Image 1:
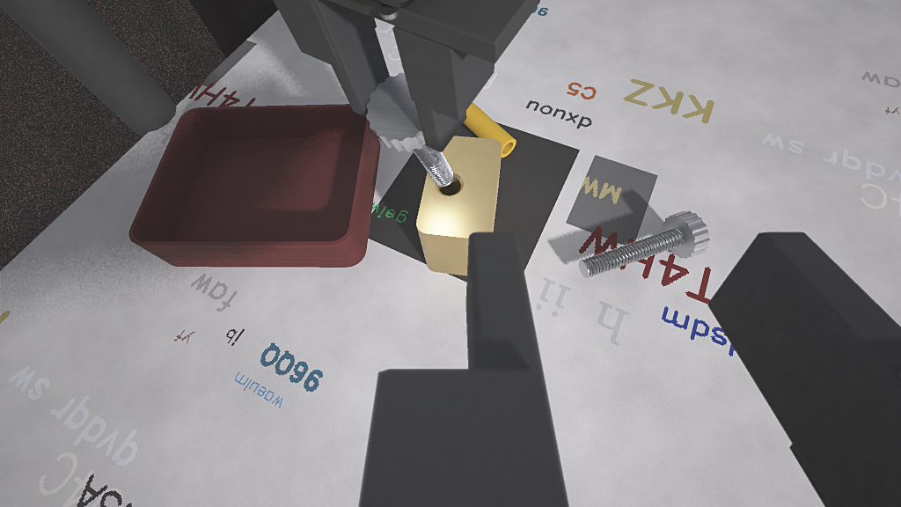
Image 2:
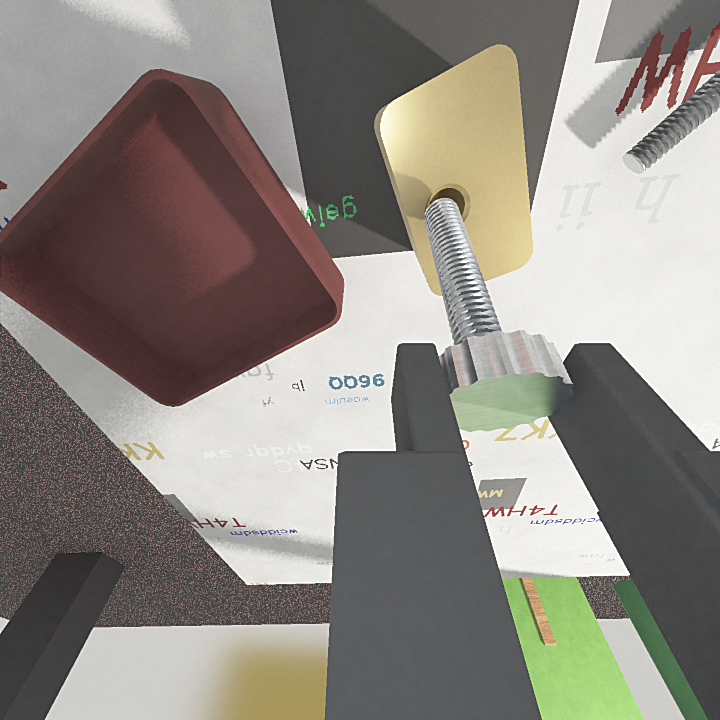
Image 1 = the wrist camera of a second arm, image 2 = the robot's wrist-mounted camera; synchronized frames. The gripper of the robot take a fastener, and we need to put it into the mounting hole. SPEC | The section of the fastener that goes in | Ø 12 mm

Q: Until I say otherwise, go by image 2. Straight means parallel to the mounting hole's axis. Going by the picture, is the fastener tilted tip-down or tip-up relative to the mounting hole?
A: tip-up

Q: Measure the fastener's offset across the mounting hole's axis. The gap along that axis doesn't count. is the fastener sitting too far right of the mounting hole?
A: no
